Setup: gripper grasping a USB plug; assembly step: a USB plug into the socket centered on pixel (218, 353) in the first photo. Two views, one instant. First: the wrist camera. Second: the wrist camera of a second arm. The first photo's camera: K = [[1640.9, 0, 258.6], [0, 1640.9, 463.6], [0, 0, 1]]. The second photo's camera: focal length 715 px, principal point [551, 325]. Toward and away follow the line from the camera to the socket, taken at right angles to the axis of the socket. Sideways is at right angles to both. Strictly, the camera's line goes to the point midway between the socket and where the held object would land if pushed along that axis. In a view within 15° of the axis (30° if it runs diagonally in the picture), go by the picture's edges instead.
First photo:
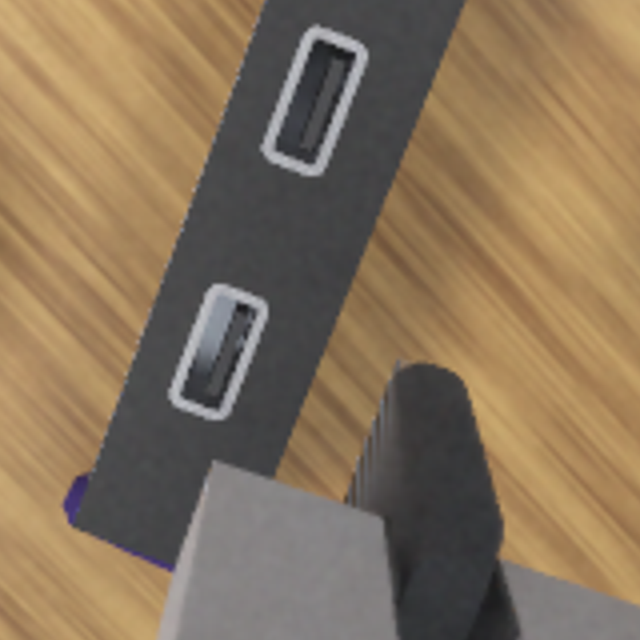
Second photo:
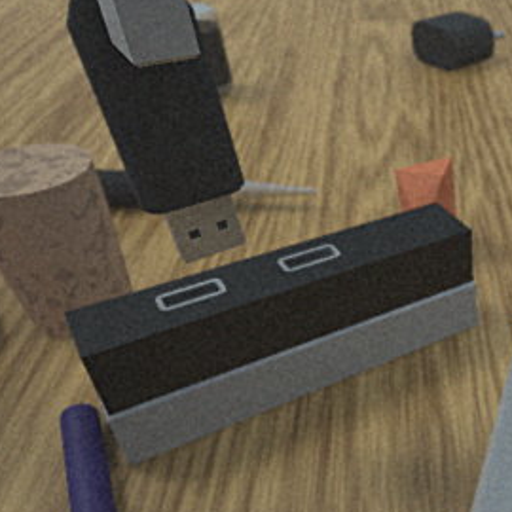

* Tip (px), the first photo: [397, 421]
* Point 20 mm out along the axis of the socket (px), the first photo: [206, 399]
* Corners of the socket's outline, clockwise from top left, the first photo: [217, 292], [259, 308], [219, 412], [178, 396]
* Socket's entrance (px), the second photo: [191, 294]
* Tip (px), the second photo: [213, 249]
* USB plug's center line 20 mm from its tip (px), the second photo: [181, 157]
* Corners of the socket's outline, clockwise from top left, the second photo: [160, 298], [215, 281], [221, 290], [165, 308]
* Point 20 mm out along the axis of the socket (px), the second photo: [165, 217]
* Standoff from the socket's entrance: 20 mm
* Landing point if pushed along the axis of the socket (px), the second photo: [236, 326]
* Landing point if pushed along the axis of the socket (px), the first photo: [388, 373]
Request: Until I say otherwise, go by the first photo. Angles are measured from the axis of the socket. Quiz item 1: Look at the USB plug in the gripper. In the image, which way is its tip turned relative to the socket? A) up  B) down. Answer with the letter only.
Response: A
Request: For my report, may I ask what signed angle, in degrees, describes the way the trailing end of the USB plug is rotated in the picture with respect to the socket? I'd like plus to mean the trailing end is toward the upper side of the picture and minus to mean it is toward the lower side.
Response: -2°
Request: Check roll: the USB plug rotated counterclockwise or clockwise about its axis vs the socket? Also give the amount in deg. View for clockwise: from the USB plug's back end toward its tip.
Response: 2° counterclockwise
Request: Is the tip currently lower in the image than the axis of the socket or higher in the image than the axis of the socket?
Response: Lower
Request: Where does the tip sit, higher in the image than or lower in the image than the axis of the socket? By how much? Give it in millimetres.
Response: 2 mm lower
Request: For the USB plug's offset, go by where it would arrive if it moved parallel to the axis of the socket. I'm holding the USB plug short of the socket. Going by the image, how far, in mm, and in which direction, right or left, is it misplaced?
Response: 18 mm, right
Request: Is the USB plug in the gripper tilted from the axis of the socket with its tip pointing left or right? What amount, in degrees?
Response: 1° right
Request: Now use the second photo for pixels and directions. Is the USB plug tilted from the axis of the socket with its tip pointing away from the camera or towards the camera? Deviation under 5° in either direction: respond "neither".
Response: neither
